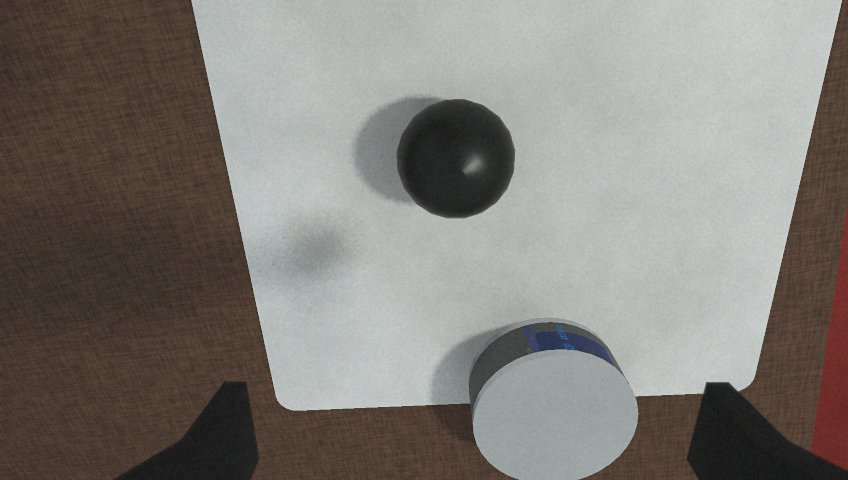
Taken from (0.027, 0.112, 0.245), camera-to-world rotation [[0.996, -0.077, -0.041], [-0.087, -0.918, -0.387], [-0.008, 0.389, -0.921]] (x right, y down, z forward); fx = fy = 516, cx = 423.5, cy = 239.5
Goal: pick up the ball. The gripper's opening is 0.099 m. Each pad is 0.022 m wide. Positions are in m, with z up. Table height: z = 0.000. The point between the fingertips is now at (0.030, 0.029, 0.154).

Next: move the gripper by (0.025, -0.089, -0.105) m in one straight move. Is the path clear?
Yes
